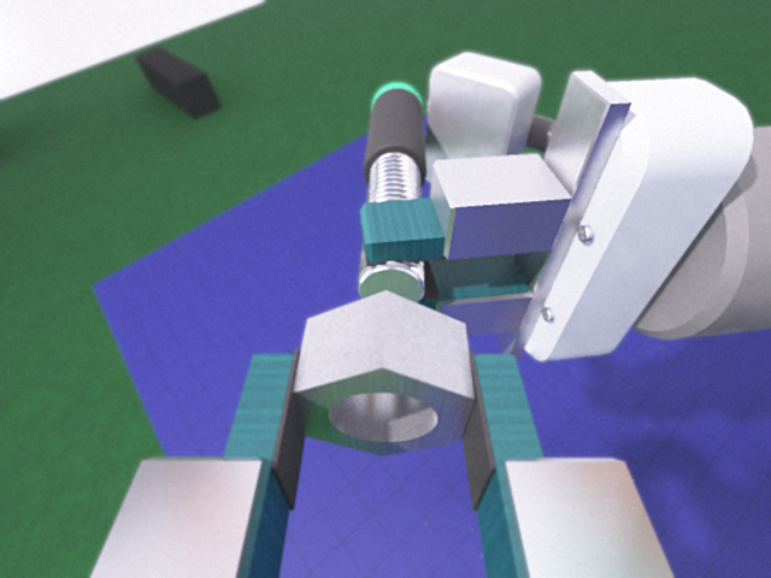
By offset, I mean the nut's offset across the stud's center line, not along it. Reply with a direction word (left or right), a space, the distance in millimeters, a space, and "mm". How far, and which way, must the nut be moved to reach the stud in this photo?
right 0.8 mm

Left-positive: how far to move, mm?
-0.8 mm

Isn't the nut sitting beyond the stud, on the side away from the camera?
No
